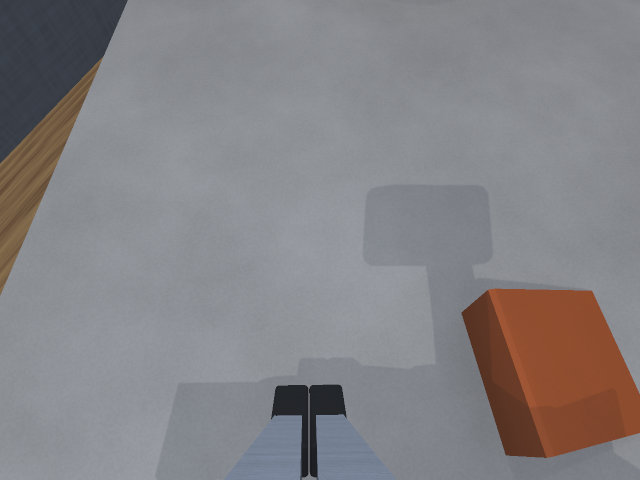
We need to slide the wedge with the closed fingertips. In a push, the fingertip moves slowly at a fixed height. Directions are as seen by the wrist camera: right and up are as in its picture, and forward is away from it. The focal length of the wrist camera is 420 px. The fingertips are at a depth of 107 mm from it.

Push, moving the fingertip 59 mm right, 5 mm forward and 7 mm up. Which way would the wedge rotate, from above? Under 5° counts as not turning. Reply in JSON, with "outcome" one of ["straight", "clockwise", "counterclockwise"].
{"outcome": "straight"}

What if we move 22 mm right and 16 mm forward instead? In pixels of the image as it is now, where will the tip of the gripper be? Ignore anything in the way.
(385, 377)

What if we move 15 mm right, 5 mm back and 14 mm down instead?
(369, 461)

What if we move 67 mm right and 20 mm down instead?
(571, 477)
